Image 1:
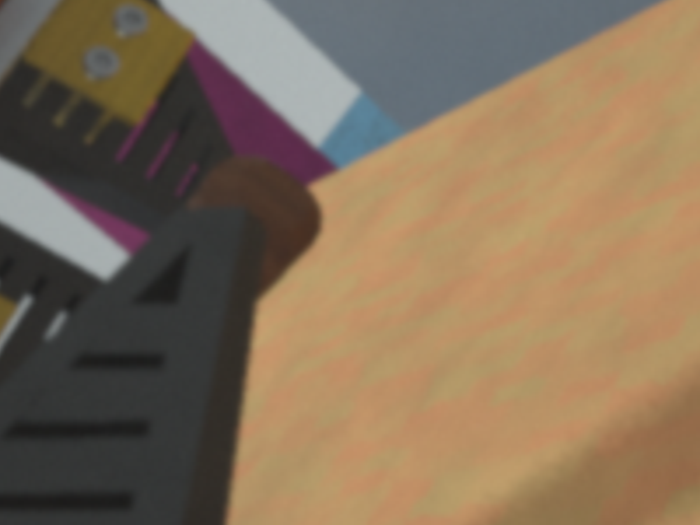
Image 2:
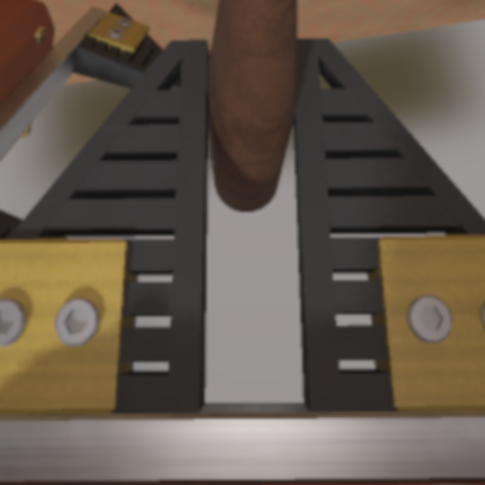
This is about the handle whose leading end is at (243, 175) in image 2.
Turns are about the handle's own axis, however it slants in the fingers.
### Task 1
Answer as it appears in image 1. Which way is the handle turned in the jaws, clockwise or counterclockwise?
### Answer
clockwise
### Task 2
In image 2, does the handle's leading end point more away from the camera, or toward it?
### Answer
away
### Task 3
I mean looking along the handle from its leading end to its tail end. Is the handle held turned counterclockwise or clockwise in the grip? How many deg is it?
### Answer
clockwise, 9°
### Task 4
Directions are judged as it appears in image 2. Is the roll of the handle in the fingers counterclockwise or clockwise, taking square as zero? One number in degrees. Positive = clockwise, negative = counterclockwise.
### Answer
-9
